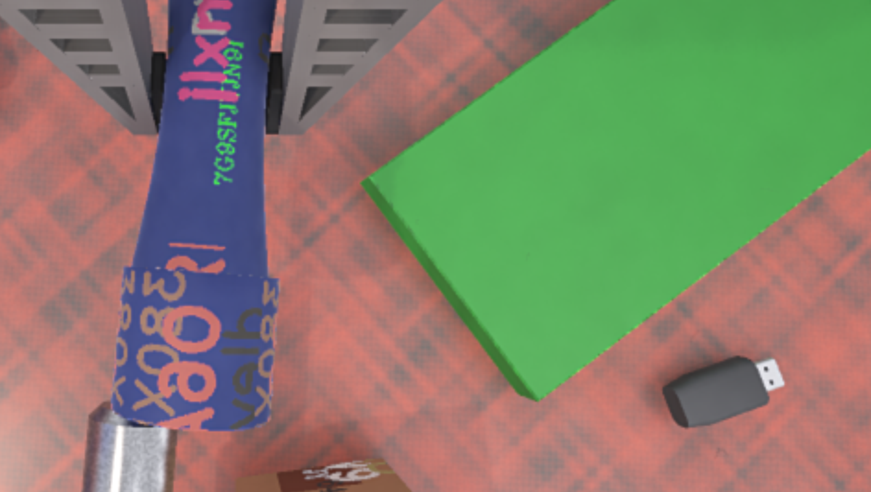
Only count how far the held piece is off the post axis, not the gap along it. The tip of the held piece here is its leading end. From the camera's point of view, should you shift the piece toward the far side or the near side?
The far side
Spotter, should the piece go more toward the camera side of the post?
No
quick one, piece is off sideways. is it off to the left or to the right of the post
to the right
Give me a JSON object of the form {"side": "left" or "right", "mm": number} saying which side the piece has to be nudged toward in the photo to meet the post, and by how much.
{"side": "left", "mm": 9.6}
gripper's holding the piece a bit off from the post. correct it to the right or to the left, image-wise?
to the left
